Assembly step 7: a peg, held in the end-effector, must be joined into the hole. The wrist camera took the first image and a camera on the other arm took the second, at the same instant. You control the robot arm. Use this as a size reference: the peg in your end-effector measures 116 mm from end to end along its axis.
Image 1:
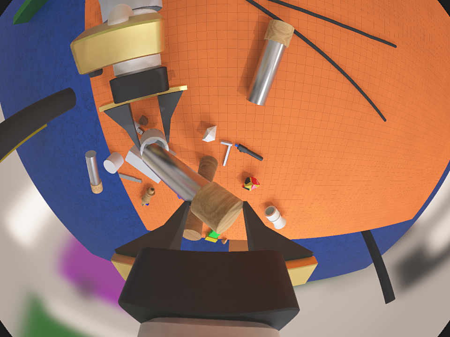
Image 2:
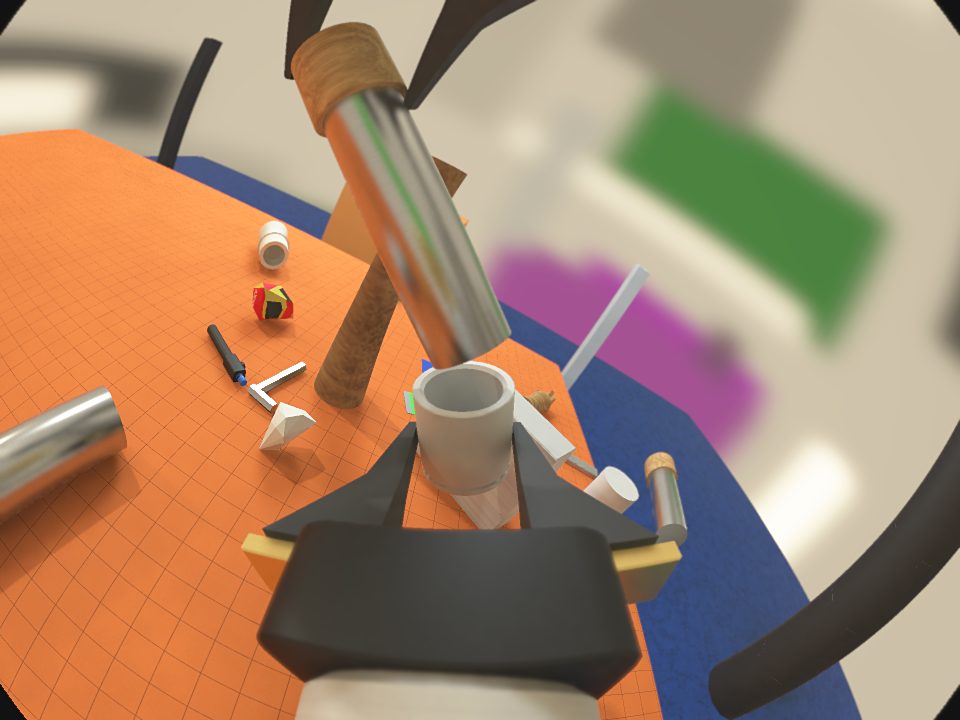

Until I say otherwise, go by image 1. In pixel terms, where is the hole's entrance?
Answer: (154, 150)
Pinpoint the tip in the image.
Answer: (152, 154)
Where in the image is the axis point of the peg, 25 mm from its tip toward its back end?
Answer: (163, 164)
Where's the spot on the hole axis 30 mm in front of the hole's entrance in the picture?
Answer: (156, 161)
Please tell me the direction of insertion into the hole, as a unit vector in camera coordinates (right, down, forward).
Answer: [-0.42, -0.48, 0.77]
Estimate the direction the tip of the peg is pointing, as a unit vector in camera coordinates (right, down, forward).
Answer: [-0.76, -0.47, 0.45]
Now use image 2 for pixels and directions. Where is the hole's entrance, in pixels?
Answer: (463, 385)
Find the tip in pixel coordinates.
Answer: (471, 348)
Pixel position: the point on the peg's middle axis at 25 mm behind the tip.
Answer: (438, 276)
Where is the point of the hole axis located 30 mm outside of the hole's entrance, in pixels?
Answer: (461, 304)
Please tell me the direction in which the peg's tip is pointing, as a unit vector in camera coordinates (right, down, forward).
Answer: [0.40, 0.88, 0.26]
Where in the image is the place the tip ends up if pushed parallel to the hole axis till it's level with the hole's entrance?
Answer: (472, 390)
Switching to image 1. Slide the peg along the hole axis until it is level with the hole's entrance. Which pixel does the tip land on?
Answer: (151, 148)
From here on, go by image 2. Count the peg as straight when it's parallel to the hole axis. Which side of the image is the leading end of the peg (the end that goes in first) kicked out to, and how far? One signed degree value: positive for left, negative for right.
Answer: -23°
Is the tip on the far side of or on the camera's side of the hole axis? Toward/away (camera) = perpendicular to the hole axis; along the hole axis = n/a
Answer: camera's side
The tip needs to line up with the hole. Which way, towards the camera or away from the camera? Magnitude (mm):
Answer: 3.4 mm away
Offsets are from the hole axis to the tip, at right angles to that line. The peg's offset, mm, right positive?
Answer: 2.9 mm
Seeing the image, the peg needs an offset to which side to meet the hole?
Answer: The left
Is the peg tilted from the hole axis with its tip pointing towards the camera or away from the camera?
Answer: towards
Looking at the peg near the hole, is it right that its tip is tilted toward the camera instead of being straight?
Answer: Yes
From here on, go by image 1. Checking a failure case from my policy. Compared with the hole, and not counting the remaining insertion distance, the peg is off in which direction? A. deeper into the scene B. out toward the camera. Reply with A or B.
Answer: B
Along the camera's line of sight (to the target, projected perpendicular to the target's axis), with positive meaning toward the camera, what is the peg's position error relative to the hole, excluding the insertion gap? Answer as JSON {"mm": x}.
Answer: {"mm": 2.9}
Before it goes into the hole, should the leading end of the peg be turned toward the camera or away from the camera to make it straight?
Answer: away
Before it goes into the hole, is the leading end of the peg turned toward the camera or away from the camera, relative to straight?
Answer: toward
